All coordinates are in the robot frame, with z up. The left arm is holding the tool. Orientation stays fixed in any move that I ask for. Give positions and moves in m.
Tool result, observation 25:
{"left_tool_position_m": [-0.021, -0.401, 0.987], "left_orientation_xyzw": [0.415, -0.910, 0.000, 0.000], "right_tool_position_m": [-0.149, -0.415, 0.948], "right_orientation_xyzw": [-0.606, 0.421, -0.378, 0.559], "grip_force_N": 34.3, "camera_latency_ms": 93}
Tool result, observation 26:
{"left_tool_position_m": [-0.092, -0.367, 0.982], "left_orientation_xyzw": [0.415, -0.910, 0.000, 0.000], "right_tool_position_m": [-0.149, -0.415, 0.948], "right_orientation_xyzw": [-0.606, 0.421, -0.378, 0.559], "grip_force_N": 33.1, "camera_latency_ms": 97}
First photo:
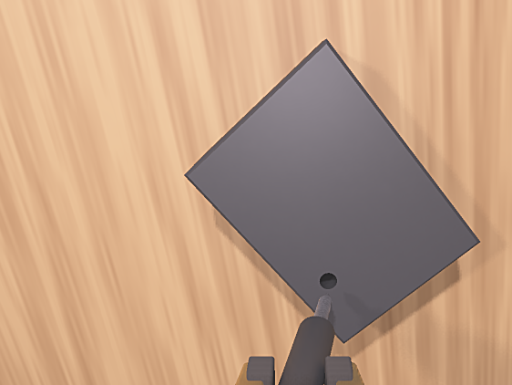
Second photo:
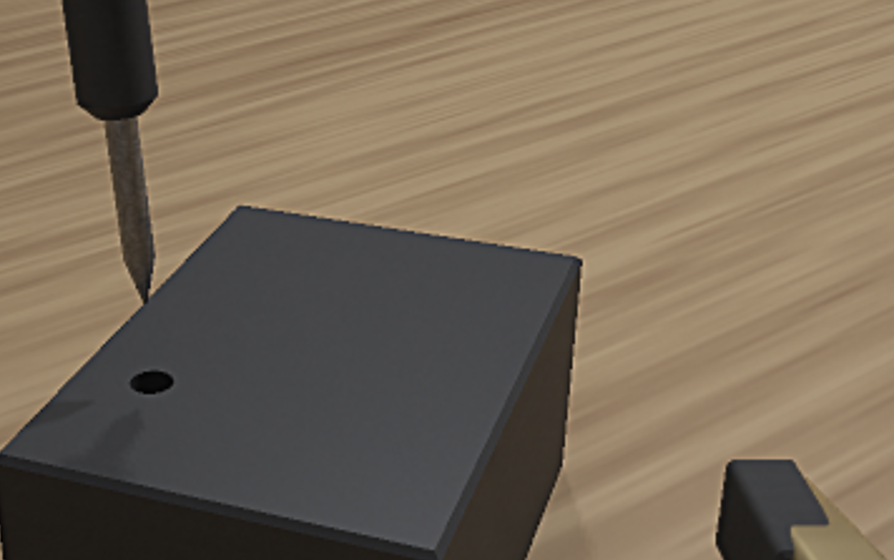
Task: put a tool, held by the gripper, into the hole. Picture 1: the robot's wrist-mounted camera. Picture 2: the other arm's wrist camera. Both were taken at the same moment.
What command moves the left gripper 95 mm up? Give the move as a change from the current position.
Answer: [0.000, 0.000, 0.095]
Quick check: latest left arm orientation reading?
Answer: [0.415, -0.910, 0.000, 0.000]
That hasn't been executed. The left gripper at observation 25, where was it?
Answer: [-0.021, -0.401, 0.987]
